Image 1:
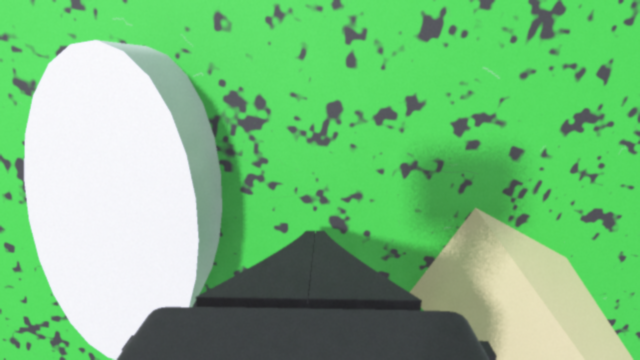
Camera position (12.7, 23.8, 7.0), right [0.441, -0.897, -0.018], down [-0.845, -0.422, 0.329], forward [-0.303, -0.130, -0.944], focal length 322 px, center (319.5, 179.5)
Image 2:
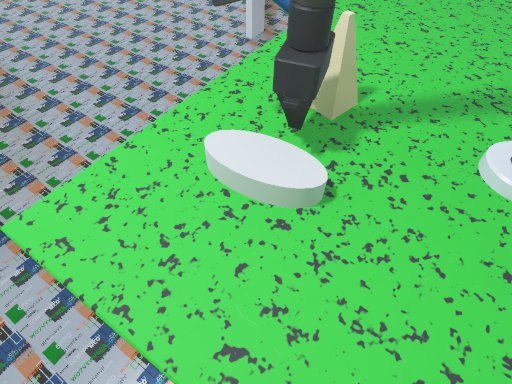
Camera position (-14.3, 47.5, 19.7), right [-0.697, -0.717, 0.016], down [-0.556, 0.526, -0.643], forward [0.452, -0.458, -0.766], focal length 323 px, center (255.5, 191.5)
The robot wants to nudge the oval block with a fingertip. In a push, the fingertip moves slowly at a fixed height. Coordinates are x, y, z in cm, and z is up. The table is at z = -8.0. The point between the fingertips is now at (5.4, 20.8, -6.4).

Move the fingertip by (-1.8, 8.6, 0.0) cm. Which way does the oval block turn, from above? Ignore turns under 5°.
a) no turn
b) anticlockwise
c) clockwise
b
